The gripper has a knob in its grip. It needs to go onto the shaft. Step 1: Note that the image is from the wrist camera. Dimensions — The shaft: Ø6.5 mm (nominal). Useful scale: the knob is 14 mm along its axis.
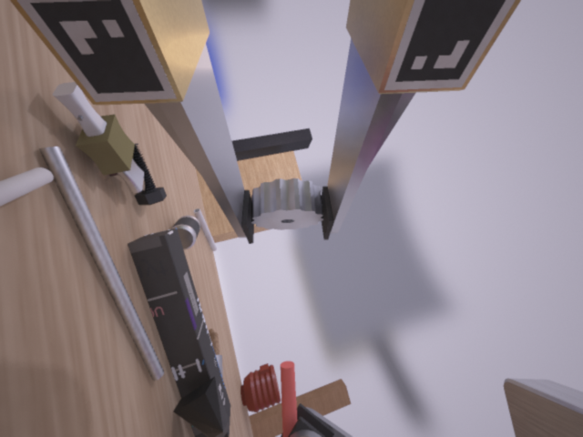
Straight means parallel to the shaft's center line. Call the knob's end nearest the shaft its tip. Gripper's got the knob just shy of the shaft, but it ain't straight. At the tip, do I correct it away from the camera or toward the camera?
Away

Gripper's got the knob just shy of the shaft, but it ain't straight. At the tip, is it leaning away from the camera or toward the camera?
Toward

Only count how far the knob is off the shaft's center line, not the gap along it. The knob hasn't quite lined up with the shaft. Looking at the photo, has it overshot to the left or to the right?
It has overshot to the right.

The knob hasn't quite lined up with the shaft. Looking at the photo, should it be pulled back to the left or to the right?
It should be pulled back to the left.
